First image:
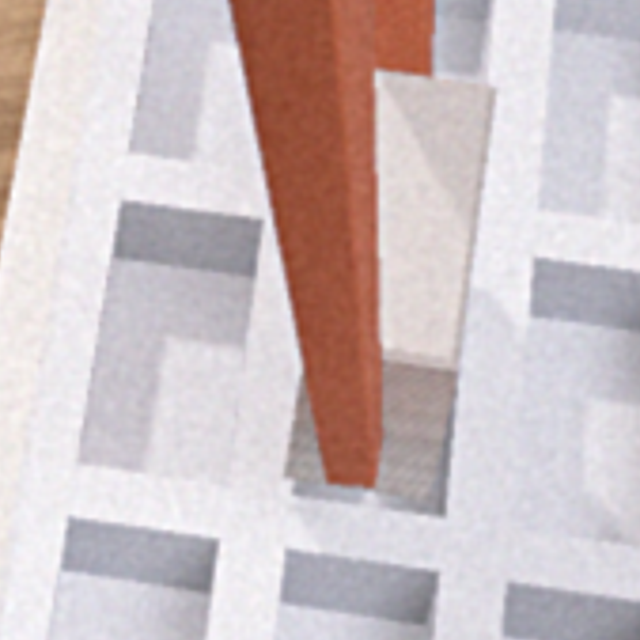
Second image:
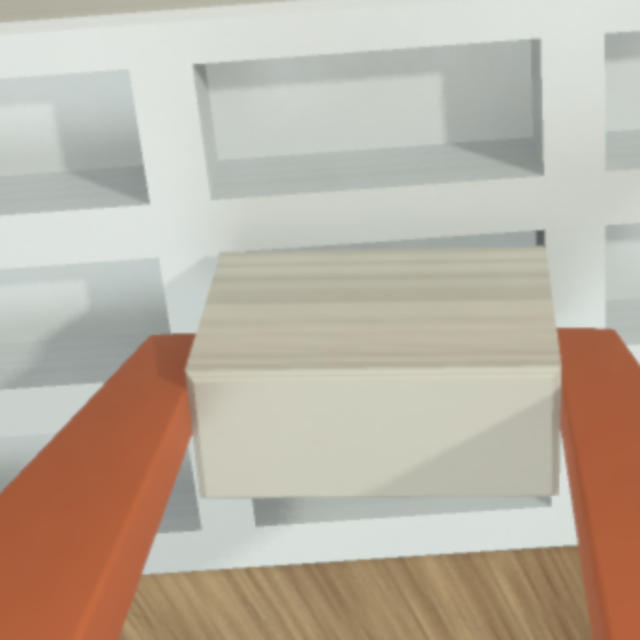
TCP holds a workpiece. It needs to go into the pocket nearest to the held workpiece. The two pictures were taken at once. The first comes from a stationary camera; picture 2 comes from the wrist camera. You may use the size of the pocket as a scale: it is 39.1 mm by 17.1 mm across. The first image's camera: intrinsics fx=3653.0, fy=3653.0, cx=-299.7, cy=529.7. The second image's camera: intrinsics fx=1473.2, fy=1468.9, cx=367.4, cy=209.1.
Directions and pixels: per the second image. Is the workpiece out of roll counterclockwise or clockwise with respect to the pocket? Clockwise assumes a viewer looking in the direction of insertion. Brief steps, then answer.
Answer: Across its leading end, its midline runs from (235, 307) to (537, 302)
Matched to the pocket, that would run from (235, 310) to (536, 298)
So it's rolled about 2° clockwise
Final answer: Clockwise

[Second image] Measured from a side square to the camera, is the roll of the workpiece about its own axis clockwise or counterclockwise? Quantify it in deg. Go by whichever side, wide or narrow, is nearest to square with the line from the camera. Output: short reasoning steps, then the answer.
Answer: Across its leading end, its midline runs from (235, 307) to (537, 302)
Square to the camera, that would run from (234, 293) to (536, 316)
So it's rolled about 6° counterclockwise
Final answer: 6° counterclockwise

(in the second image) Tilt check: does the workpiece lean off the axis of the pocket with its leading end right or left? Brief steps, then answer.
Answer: Leading end at (385, 304)
20 mm back along its center line: (378, 396)
If it were straight, that would be at (389, 399)
The difference has a component of 11.7 px left
At about 9.29 px/mm, that's 11.7 / 9.29 = 1.3 mm
Its back end leans asin(1.3 / 20) = 4° that way, so its leading end points right
Final answer: Right

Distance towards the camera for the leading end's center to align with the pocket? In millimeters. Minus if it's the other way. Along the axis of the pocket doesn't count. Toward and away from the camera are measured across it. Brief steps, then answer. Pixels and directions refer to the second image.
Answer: The second image: leading end at (385, 304), pocket at (386, 303)
The first image: leading end at (375, 354), pocket at (383, 368)
Let g be the gap along the axis, d the offset away from the second image's camera, and s the offset to the right in the second image
s ≈ -0.1 mm
In the second image it looks 0.2 mm out along the axis: 0.51 g + 0.86 d = 0.2
In the first image it looks -1.3 mm across the axis (right is positive): 1.0 d - 0.07 s = -1.3
Solving: g = 2.6 mm, d = -1.3 mm
Final answer: -1.3
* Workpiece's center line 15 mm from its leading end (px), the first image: (390, 278)
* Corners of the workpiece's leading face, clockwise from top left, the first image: (333, 217), (456, 236), (419, 497), (291, 477)
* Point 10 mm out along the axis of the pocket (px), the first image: (396, 315)
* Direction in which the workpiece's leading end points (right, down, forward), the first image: [0.05, 0.51, 0.86]
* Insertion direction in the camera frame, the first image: [0.02, 0.56, 0.83]
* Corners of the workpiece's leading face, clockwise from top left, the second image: (230, 254), (537, 249), (536, 353), (240, 357)
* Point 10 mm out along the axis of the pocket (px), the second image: (388, 347)
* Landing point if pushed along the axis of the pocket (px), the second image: (384, 294)
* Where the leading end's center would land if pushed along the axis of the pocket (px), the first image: (372, 367)

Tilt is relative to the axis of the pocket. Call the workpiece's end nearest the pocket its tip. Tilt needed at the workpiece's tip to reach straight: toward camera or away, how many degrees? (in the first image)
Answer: Toward, 4°

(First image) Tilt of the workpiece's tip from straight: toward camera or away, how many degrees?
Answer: Away, 4°
